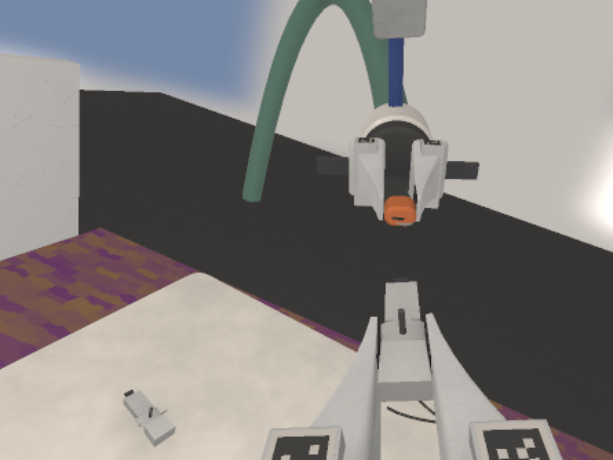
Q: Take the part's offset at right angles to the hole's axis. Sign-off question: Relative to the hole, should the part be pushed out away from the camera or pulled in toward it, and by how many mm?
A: In toward the camera, 5.2 mm
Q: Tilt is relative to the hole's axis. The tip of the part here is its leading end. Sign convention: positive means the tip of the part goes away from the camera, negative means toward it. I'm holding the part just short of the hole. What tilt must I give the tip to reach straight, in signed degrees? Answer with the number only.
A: -2
